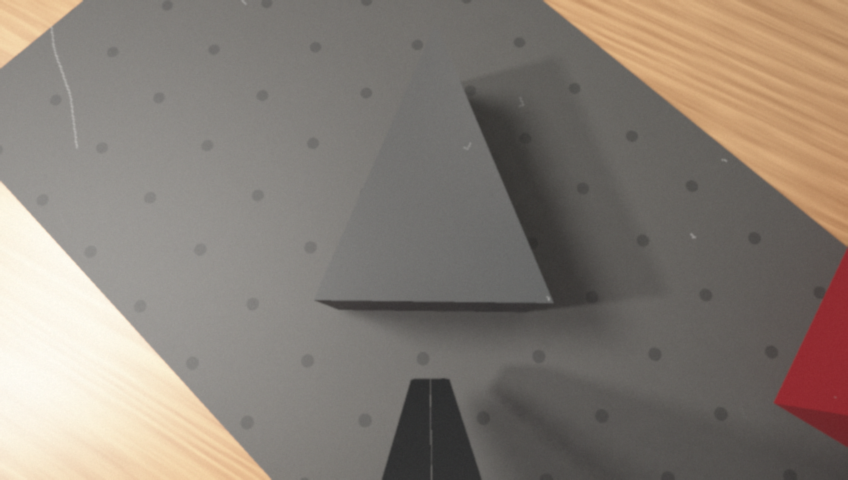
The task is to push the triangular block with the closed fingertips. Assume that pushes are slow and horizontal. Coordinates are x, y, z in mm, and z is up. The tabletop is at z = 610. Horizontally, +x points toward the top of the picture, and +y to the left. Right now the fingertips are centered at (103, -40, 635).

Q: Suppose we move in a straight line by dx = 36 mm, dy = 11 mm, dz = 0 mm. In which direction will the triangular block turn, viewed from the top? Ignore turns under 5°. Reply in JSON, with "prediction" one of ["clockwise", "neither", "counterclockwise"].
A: {"prediction": "clockwise"}
